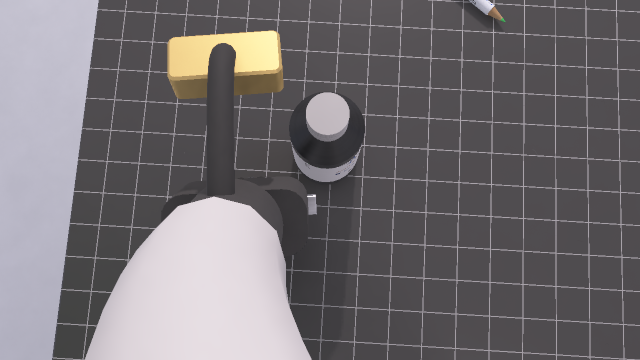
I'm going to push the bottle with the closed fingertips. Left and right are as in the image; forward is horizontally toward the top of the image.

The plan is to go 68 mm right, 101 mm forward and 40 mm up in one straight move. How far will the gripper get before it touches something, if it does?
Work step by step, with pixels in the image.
Path of the gripper's tip: (251, 191) to (344, 41)
Height above the table: 54 mm to 94 mm
After 36 mm, a finger hits the bottle at (291, 141).
Answer: About 36 mm
